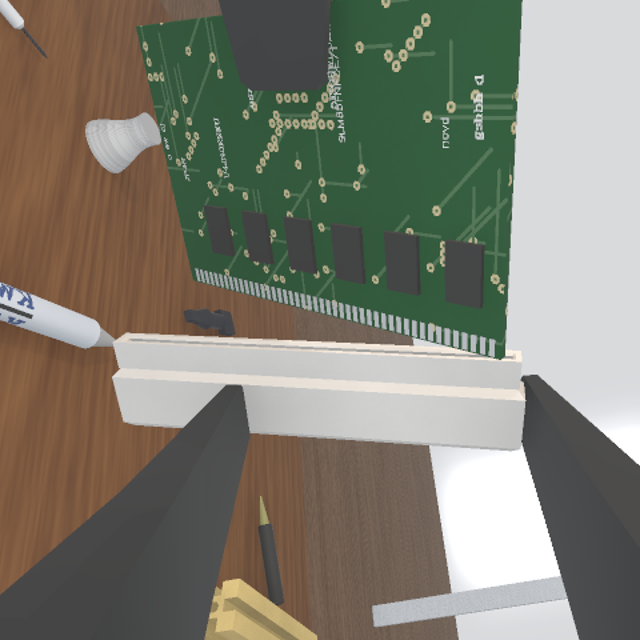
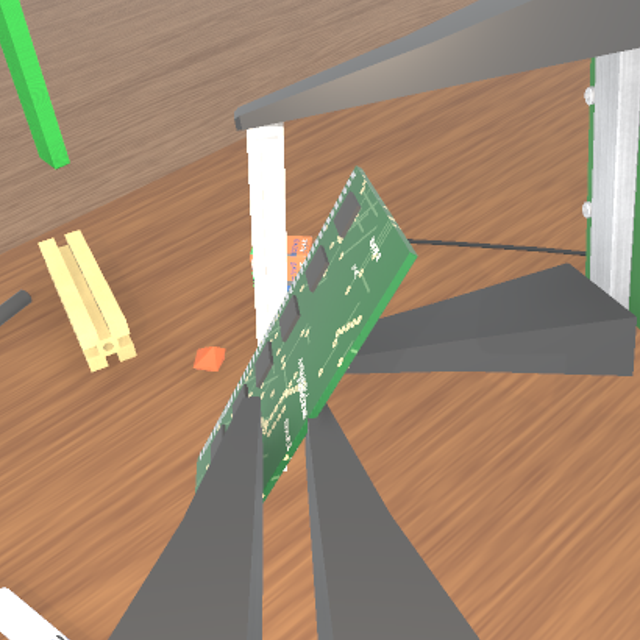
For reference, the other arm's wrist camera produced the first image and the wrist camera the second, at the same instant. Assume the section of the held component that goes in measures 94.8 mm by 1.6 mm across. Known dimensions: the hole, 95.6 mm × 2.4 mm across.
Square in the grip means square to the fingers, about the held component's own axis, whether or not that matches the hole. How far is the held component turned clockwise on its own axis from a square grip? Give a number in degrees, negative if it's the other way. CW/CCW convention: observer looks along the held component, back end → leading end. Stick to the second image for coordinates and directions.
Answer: 29
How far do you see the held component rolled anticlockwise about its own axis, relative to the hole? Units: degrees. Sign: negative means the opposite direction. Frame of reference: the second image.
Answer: -29
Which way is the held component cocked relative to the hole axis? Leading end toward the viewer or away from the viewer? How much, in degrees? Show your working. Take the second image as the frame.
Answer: If it were straight, the held component would be seen about 24° from end-on
It's seen about 26° from end-on
Its back end leans 26 - 24 = 2° away from the viewer, so its leading end points toward the viewer
Final answer: 2 degrees toward
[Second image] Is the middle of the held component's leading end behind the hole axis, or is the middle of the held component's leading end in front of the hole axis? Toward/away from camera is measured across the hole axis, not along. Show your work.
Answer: The second image: leading end at [269, 330], hole at [272, 327]
The first image: leading end at [320, 312], hole at [310, 346]
Let g be the gap along the axis, d the offset away from the second image's camera, and s the offset to the right in the second image
s ≈ -0.6 mm
In the second image it looks 0.7 mm out along the axis: 0.41 g + 0.91 d = 0.7
In the first image it looks 7.7 mm out along the axis: 0.92 g + 0.12 d - 0.36 s = 7.7
Solving: g = 8.5 mm, d = -3.1 mm
Final answer: In front
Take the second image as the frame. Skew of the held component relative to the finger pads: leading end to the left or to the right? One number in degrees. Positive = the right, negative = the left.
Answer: -3
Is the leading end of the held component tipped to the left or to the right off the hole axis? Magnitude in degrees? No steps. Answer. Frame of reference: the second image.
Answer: 3 degrees left
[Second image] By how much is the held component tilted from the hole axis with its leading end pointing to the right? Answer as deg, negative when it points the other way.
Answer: -3
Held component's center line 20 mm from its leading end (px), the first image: [310, 226]
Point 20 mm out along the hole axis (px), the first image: [303, 264]
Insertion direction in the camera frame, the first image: [0.02, 0.88, 0.47]
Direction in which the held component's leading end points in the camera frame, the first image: [0.06, 0.86, 0.50]
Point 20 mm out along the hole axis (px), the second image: [272, 359]
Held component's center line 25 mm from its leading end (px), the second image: [275, 375]
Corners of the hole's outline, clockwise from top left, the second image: [260, 155], [270, 155], [281, 461], [273, 461]
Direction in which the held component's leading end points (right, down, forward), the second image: [-0.06, -0.55, 0.83]
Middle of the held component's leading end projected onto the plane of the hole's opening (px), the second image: [269, 317]
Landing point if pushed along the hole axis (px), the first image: [323, 346]
